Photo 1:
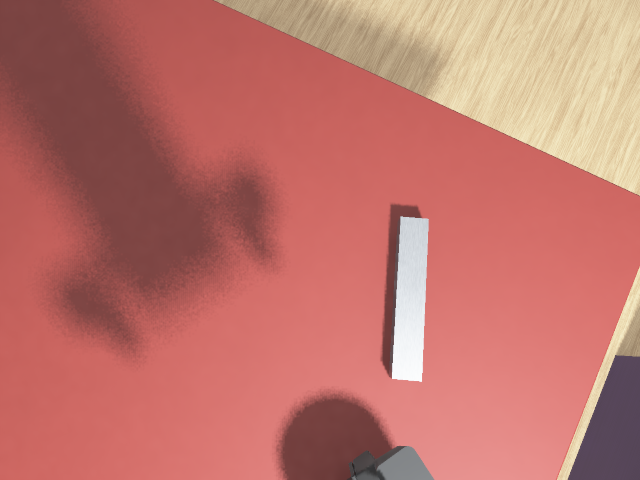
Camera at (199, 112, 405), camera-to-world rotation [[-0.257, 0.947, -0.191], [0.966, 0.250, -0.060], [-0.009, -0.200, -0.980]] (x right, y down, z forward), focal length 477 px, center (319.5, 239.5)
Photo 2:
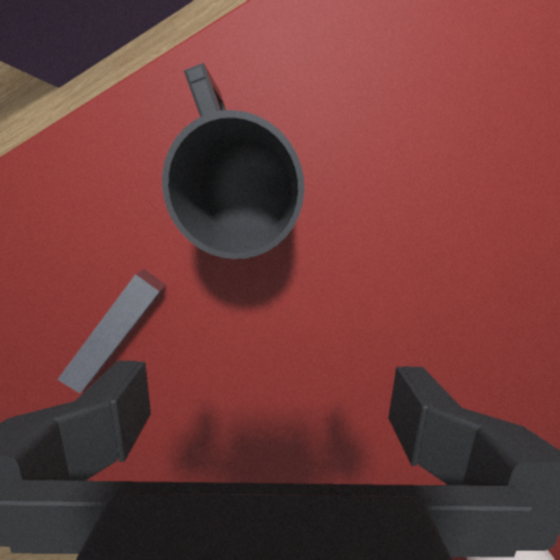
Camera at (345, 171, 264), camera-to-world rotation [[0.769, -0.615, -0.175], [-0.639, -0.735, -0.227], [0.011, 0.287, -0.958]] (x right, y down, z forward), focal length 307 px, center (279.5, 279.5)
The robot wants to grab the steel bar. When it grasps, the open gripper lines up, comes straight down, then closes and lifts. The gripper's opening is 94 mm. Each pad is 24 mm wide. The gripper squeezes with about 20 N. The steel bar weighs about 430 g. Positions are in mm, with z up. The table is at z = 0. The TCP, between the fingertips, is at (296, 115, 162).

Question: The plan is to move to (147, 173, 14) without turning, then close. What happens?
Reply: It's held firmly, and lifts cleanly.
